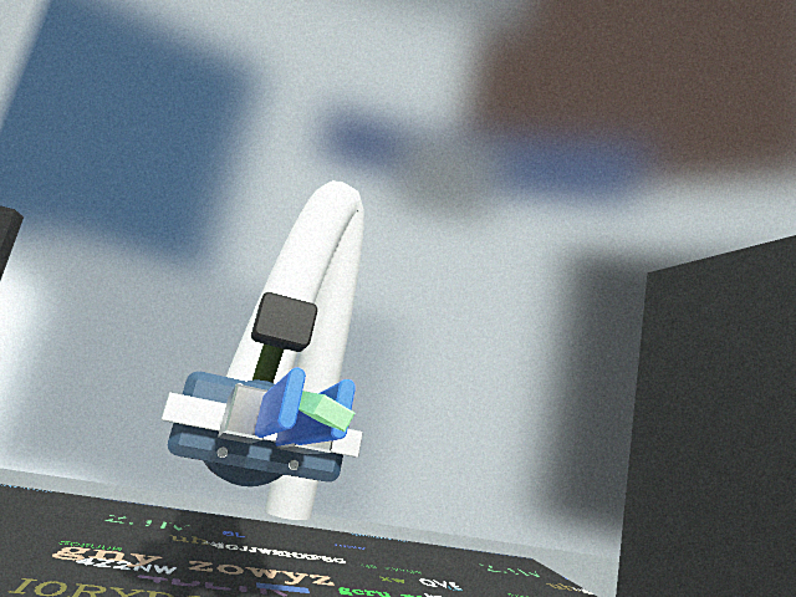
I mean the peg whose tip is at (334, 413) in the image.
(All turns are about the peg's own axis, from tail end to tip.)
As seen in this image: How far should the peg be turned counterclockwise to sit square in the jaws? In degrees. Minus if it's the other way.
17.3
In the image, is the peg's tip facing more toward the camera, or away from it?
toward
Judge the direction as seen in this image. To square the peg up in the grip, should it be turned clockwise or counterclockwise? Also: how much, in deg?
counterclockwise, 17.3 degrees
